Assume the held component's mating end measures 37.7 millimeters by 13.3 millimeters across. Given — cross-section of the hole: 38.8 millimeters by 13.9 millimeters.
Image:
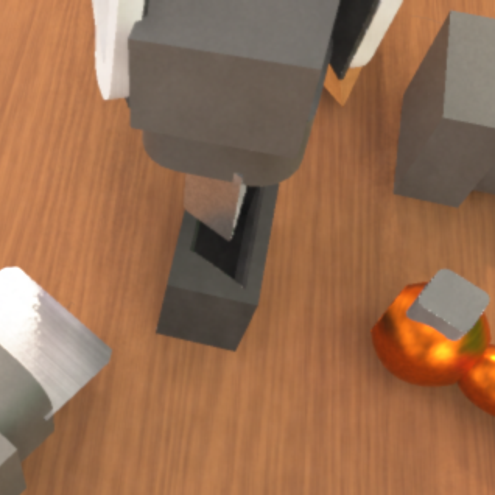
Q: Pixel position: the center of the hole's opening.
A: [228, 217]
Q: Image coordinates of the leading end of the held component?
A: [221, 182]
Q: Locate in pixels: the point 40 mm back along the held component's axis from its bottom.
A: [240, 46]
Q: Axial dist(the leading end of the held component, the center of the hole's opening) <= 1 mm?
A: No
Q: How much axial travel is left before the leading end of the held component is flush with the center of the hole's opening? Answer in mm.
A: 11.6 mm
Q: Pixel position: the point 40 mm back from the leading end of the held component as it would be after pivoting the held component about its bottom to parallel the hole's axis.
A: [260, 49]
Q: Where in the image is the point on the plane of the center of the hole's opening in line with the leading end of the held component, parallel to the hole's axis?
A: [212, 211]
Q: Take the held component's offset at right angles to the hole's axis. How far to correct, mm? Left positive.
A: -4.4 mm
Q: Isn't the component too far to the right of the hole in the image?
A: No
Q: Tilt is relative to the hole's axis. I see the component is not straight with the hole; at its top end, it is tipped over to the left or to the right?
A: It is tipped to the left.
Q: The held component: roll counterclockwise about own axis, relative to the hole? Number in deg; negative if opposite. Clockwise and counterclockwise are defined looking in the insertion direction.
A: -4
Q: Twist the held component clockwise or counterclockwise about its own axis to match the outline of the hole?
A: Counterclockwise
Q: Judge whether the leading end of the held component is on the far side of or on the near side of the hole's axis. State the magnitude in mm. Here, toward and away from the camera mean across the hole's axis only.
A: Far side, 0.5 mm
